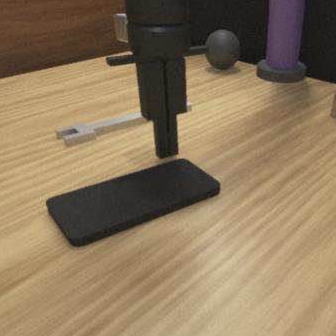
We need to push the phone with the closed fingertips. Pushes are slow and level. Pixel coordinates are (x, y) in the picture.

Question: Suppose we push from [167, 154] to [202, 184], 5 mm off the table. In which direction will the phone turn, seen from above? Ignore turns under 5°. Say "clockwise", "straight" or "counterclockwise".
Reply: clockwise
